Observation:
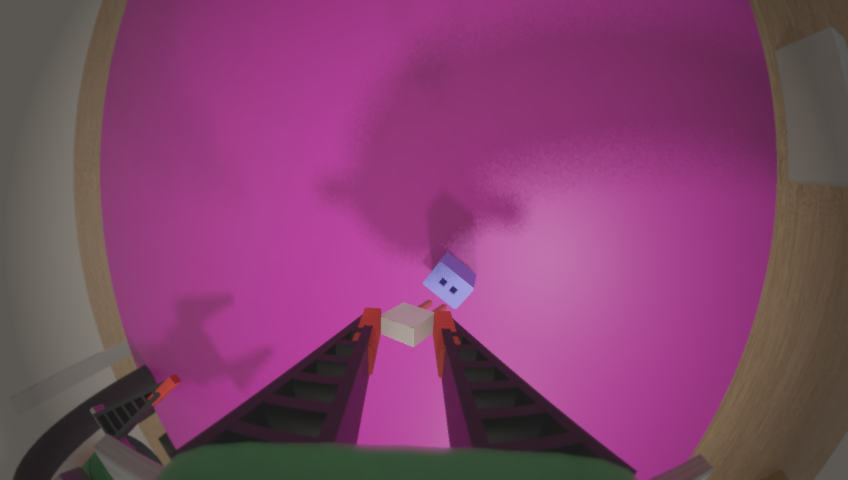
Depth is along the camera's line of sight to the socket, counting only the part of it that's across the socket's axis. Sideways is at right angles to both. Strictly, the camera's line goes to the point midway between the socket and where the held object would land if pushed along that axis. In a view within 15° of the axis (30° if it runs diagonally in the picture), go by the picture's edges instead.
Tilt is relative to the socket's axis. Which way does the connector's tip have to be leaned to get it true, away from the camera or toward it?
Away
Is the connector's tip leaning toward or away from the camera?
It's leaning toward the camera.
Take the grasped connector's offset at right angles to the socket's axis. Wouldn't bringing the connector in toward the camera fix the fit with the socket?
No
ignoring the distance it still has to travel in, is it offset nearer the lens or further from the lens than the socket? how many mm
nearer the lens, 4.9 mm
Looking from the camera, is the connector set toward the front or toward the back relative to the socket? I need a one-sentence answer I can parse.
It is set toward the front.
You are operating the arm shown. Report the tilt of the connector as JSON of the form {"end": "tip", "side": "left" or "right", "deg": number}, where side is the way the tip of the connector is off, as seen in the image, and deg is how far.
{"end": "tip", "side": "right", "deg": 18}
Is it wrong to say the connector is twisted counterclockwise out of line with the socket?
No
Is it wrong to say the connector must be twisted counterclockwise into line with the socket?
Yes
